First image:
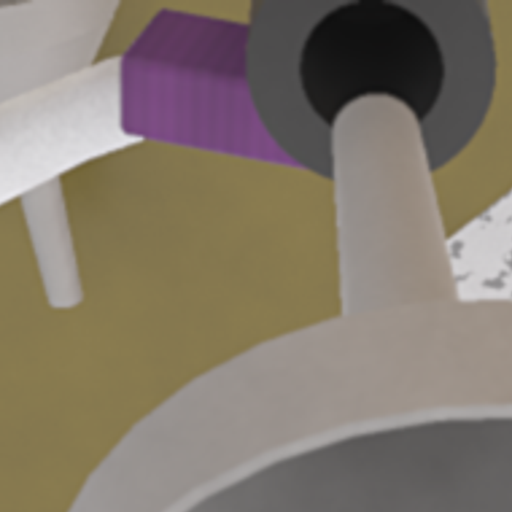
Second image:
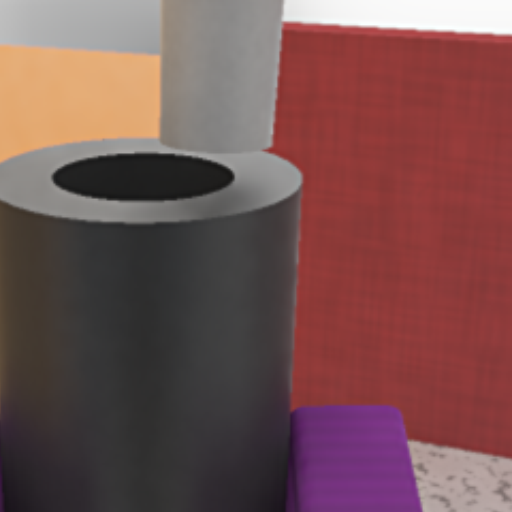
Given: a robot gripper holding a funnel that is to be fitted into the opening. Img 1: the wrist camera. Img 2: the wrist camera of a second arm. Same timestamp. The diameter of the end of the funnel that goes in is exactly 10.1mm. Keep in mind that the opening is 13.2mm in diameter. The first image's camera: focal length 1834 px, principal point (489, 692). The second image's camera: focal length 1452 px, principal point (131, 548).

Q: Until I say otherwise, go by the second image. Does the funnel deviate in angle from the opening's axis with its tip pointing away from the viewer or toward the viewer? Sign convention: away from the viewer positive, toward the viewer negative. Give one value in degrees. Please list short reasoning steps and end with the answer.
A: If it were straight, the funnel would be seen about 76° from end-on
It's seen about 79° from end-on
Its rear end leans 79 - 76 = 3° away from the viewer, so its tip points toward the viewer
Final answer: -3
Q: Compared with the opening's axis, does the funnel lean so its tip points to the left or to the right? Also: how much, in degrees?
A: left, 2 deg
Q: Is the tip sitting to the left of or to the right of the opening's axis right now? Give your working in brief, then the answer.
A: Tip at (215, 142), opening at (143, 176)
Gap along the axis ≈ 2.2 mm
Pushed straight in, it lands at (214, 172)
Its miss has a component of 71.6 px to the right
Scale that way ≈ 13.85 px/mm
Offset = 71.6 / 13.85 = 5.2 mm
Final answer: right
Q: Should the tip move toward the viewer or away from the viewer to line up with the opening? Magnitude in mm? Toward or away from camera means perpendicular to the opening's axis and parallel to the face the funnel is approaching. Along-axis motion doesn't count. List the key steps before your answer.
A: The second image: tip at (215, 142), opening at (143, 176)
The first image: tip at (376, 136), opening at (372, 71)
Let g be the gap along the axis, d the offset away from the second image's camera, and s the offset to the right in the second image
s ≈ 5.2 mm
In the second image it looks 2.3 mm out along the axis: 0.97 g + 0.26 d - 0.01 s = 2.3
In the first image it looks 0.1 mm across the axis (right is positive): 0.99 d - 0.15 s = 0.1
Solving: g = 2.2 mm, d = 0.9 mm
Final answer: toward, 0.9 mm
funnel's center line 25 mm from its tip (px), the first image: (397, 281)
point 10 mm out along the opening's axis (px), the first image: (374, 119)
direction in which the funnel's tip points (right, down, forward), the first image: [-0.11, -0.70, 0.71]
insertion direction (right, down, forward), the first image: [-0.07, -0.67, 0.74]
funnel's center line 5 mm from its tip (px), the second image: (218, 69)
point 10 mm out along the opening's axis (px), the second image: (142, 30)
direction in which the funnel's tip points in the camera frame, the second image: [-0.02, 0.90, 0.44]
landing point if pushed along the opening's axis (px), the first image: (375, 125)
